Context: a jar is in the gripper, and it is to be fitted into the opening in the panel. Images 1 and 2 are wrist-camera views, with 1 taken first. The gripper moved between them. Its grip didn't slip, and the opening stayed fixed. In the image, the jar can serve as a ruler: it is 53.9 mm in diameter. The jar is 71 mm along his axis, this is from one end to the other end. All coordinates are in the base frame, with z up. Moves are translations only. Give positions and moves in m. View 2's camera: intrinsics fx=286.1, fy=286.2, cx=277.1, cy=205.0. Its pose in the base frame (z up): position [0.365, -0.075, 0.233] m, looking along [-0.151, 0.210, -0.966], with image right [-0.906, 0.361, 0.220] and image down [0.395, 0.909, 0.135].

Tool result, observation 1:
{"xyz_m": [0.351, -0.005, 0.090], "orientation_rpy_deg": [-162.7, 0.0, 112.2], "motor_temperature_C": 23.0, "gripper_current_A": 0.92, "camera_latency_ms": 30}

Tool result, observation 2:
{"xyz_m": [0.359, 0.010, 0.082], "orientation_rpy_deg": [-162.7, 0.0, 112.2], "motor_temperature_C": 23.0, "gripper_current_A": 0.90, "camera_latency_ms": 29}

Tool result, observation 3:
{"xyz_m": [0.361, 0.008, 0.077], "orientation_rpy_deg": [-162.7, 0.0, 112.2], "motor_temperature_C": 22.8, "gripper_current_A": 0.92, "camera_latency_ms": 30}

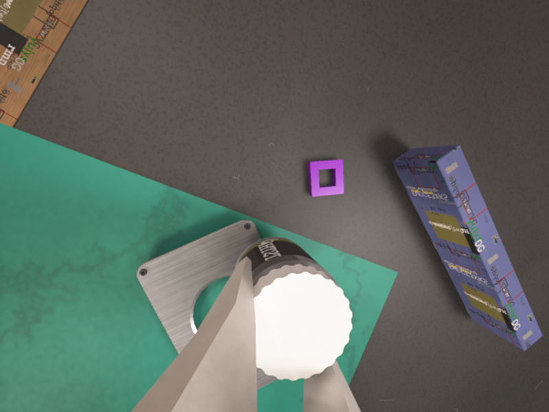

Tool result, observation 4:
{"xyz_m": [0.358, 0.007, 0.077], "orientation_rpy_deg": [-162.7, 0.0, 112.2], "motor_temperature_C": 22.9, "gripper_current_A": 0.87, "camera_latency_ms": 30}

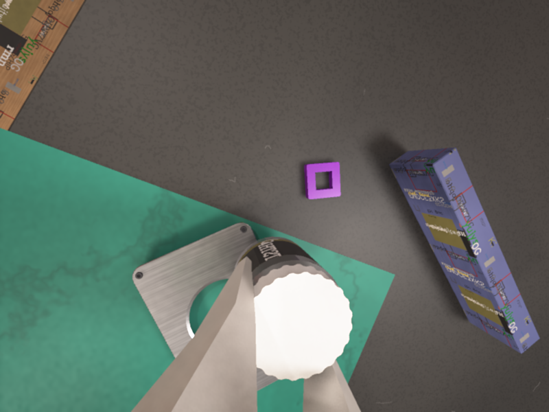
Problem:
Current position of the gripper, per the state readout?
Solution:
[0.358, 0.007, 0.077]

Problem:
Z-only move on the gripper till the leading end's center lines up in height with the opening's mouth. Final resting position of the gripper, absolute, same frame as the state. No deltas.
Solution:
[0.358, 0.007, 0.064]

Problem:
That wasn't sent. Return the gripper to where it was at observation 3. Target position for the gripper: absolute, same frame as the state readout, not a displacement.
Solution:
[0.361, 0.008, 0.077]

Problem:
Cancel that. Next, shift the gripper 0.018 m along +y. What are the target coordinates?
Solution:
[0.358, 0.025, 0.077]

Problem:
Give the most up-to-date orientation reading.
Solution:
[-162.7, 0.0, 112.2]
